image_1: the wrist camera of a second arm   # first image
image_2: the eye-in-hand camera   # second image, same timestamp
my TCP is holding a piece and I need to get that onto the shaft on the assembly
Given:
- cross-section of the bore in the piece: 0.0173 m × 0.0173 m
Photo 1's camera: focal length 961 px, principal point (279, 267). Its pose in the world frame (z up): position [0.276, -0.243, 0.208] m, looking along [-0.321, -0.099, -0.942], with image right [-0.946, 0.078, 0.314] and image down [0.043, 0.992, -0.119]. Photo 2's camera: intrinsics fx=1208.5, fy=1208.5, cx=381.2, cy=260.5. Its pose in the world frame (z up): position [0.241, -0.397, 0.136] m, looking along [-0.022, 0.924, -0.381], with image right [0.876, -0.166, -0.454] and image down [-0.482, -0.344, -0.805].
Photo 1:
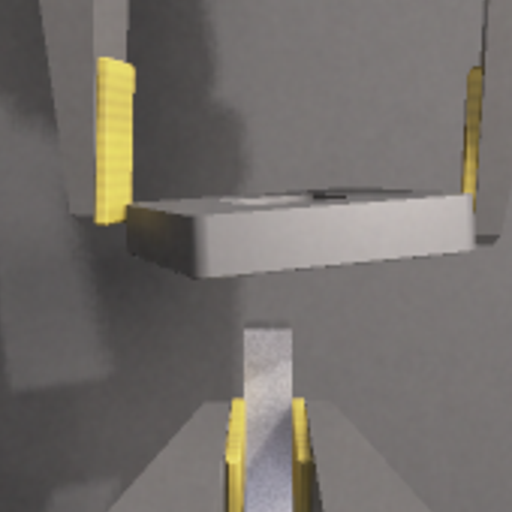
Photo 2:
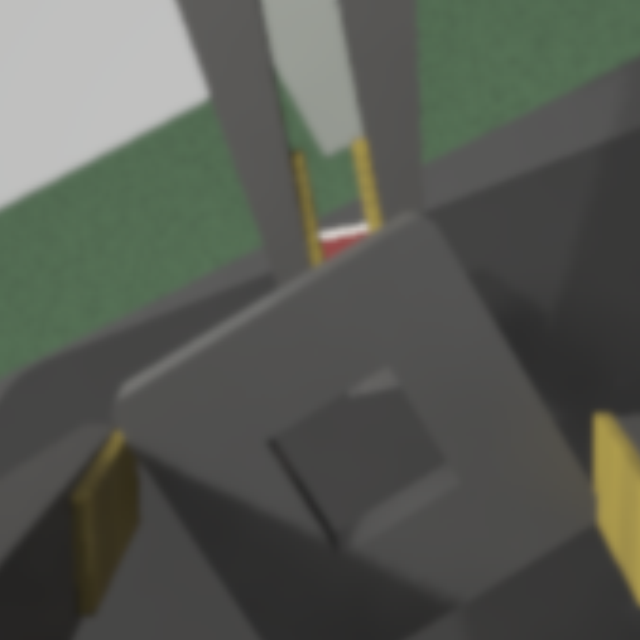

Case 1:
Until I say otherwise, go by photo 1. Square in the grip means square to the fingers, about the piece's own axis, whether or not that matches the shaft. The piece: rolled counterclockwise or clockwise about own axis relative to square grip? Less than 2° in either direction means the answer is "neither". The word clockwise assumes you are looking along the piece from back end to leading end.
counterclockwise
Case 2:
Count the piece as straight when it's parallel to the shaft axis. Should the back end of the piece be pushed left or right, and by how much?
Right, 2.8°
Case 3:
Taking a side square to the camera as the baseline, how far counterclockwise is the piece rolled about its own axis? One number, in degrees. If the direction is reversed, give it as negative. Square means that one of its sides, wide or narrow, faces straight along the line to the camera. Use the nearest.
21.4
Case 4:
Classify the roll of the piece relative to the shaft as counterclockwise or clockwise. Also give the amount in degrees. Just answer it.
counterclockwise, 20.4°
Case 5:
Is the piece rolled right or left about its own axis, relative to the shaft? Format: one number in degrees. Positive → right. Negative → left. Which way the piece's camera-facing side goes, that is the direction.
20.4
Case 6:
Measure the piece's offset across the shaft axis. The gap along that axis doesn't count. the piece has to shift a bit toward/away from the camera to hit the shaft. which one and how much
toward, 7.0 mm
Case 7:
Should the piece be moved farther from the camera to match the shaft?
No
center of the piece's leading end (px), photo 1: (288, 252)
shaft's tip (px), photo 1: (267, 325)
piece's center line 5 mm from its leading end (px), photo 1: (286, 222)
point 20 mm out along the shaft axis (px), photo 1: (267, 199)
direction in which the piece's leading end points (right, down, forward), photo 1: [0.05, 0.99, 0.13]
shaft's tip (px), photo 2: (370, 365)
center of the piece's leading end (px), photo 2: (357, 442)
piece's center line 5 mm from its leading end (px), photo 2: (361, 453)
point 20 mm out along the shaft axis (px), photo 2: (377, 404)
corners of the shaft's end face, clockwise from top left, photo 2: (338, 345), (391, 334), (401, 386), (348, 396)
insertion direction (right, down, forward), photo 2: [-0.06, -0.15, 0.99]
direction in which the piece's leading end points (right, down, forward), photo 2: [-0.10, -0.13, 0.99]
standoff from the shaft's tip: 10.9 mm
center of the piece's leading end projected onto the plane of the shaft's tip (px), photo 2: (354, 418)
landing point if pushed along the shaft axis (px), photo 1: (288, 317)
